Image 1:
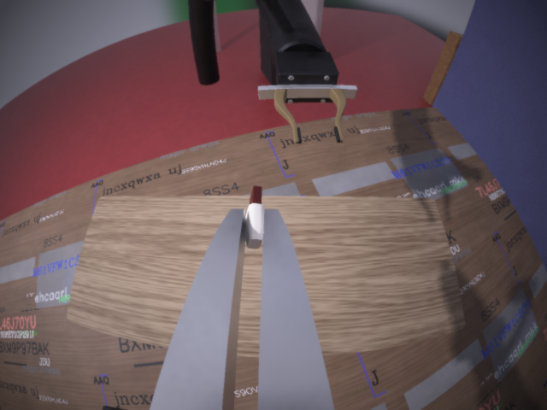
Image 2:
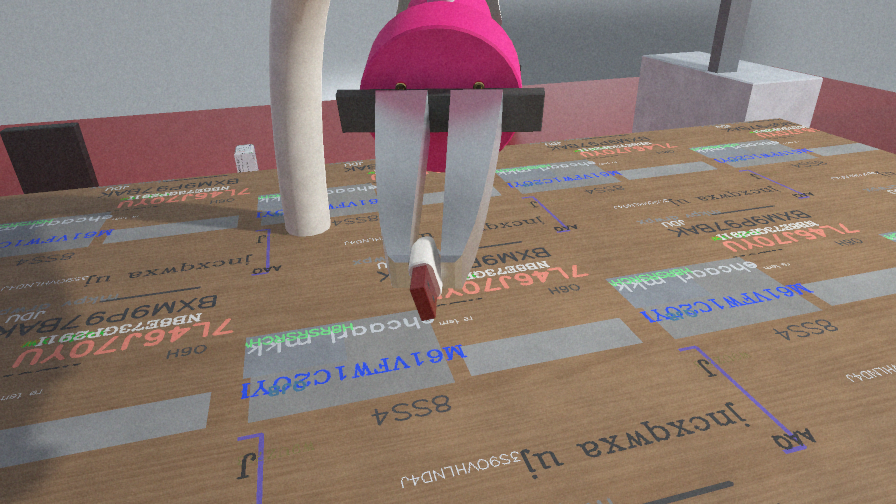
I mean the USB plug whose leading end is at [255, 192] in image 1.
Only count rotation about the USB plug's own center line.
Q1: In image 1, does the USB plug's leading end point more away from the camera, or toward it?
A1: Away
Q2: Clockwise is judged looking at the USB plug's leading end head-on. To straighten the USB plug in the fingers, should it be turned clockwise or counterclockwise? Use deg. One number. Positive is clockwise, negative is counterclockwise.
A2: 15
